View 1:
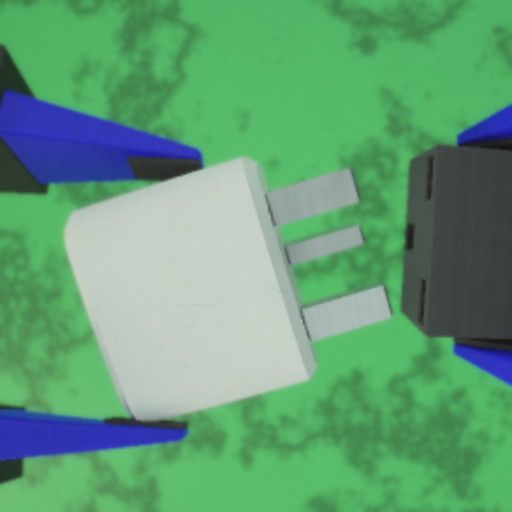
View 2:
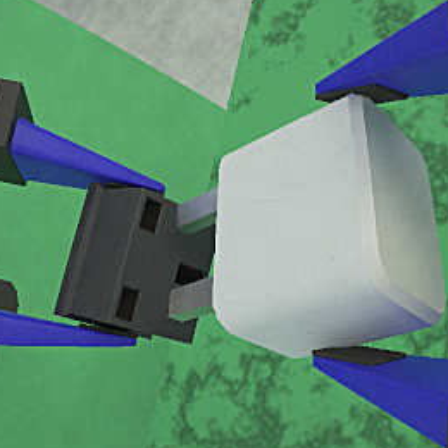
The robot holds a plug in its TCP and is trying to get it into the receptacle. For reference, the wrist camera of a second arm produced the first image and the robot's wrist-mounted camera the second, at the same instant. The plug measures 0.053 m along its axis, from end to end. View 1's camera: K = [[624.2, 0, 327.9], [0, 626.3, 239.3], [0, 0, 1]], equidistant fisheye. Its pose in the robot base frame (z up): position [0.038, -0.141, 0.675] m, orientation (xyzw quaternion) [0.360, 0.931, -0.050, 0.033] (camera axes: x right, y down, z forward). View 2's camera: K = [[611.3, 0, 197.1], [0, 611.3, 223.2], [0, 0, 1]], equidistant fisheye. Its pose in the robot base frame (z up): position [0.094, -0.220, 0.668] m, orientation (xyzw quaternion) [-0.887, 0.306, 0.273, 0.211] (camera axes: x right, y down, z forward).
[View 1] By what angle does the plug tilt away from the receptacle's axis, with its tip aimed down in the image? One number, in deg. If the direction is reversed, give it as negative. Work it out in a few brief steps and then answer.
Tip at (365, 235)
50 mm back along its center line: (128, 306)
If it were straight, that would be at (117, 221)
The difference has a component of 84.1 px down in the image
At about 4.96 px/mm, that's 84.1 / 4.96 = 17.0 mm
Its back end leans asin(17.0 / 50) = 20° that way, so its tip points up in the image
So: -20
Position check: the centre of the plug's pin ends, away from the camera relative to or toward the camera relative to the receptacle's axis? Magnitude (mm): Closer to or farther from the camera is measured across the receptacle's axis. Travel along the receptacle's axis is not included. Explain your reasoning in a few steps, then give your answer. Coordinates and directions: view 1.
View 1: tip at (365, 235), receptacle at (416, 238)
View 2: tip at (206, 276), receptacle at (169, 269)
Let g be the gap along the axis, d the offset away from view 1's camera, and s the offset downward in view 1
s ≈ 0.2 mm
In view 1 it looks 9.9 mm out along the axis: 0.98 g + 0.18 d = 9.9
In view 2 it looks 9.0 mm out along the axis: 0.64 g + 0.76 d + 0.11 s = 9.0
Solving: g = 9.4 mm, d = 3.9 mm
So: away, 3.9 mm
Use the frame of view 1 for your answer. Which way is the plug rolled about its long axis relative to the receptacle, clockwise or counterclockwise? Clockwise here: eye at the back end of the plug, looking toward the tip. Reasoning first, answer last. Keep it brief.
Across its tip, its midline runs from (346, 166) to (384, 302)
Matched to the receptacle, that would run from (345, 166) to (385, 304)
So it's rolled about 5° clockwise
So: clockwise
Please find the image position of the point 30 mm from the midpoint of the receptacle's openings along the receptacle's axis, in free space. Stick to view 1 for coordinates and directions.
(260, 229)
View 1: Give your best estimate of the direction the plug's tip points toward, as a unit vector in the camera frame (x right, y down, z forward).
[0.96, -0.29, 0.03]
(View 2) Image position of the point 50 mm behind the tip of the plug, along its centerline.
(391, 209)
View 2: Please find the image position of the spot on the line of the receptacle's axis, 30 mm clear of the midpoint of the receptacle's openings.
(260, 280)
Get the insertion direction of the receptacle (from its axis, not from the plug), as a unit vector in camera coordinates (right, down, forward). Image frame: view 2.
[-0.67, -0.02, 0.74]
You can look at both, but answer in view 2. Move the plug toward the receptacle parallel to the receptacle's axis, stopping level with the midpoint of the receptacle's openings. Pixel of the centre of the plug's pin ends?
(180, 272)
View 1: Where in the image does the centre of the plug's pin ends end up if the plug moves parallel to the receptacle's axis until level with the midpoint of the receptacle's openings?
(412, 238)
